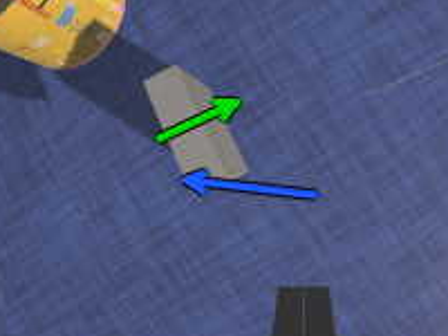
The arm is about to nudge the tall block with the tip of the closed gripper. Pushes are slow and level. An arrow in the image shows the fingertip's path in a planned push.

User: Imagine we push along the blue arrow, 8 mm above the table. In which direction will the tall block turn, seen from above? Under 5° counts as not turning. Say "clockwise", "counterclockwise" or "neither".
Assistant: clockwise

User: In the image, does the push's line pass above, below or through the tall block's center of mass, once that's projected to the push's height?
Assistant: Below it

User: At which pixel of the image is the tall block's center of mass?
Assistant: [202, 132]

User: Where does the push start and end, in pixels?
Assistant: From [314, 194] to [186, 180]
